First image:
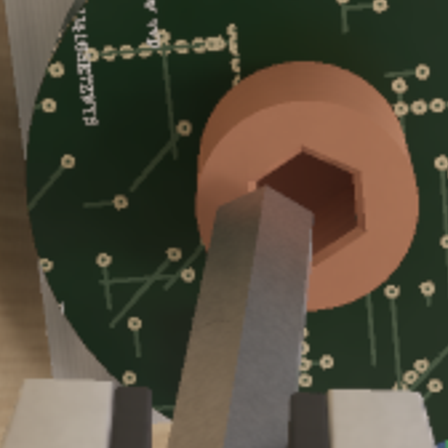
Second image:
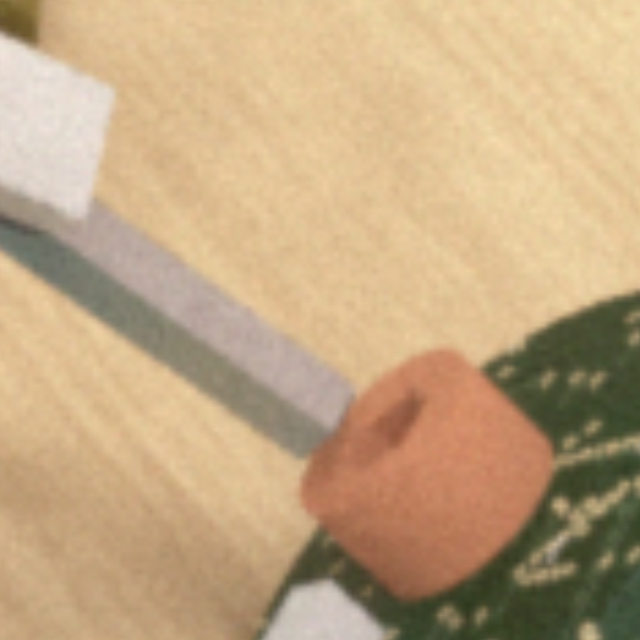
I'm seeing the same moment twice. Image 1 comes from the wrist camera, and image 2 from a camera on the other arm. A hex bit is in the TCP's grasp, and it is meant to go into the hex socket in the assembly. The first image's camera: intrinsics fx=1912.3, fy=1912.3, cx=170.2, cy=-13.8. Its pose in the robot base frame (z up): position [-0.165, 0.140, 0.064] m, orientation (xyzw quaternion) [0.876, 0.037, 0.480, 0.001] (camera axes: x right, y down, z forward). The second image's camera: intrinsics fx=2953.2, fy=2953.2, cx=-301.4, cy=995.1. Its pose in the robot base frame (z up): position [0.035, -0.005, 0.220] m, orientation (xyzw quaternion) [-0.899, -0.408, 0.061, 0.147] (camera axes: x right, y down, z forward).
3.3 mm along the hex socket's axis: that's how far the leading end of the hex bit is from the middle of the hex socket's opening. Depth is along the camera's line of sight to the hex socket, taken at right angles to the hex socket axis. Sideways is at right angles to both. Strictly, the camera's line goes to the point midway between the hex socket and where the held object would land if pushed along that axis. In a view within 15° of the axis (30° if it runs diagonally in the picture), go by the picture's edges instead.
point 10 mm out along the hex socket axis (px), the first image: x=311, y=250
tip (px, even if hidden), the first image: x=264, y=231
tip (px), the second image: x=326, y=421
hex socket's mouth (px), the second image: x=380, y=431
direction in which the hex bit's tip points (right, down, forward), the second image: [0.83, 0.49, 0.29]

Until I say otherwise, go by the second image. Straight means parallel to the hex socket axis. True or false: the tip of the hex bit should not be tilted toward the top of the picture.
True

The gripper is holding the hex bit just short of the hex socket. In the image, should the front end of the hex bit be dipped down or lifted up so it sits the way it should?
down
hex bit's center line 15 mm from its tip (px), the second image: x=195, y=328

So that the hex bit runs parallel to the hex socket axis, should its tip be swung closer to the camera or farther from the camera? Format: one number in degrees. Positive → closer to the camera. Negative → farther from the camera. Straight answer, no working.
-1
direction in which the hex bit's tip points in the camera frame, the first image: [0.12, -0.34, 0.93]

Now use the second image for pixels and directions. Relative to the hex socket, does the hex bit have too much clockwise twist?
Yes.
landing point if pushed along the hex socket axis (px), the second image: x=350, y=444

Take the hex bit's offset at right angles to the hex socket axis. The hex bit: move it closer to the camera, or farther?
Closer

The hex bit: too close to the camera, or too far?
Too far
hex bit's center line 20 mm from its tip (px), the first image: x=245, y=357
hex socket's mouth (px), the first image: x=307, y=206
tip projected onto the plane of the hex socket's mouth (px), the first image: x=264, y=217
